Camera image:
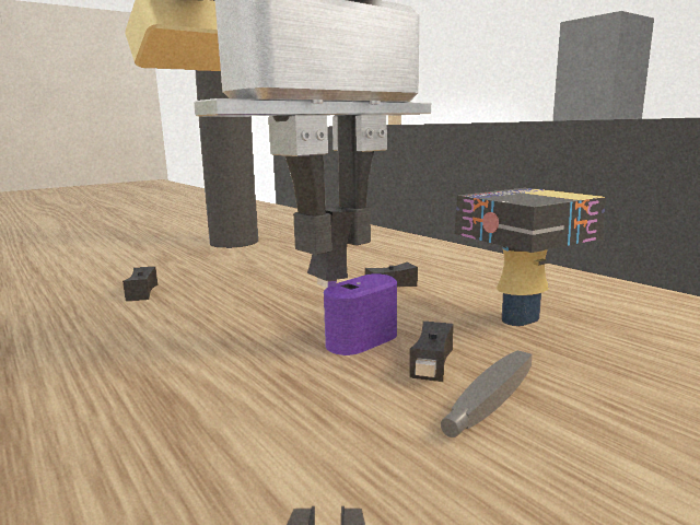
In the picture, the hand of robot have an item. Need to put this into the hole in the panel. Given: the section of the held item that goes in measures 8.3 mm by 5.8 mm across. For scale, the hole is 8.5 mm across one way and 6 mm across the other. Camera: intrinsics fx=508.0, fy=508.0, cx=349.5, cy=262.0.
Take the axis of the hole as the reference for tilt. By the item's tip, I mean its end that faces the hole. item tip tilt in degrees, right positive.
-7

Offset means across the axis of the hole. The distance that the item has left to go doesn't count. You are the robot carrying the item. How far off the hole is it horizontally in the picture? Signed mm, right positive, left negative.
-11.8 mm

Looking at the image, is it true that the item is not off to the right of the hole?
Yes
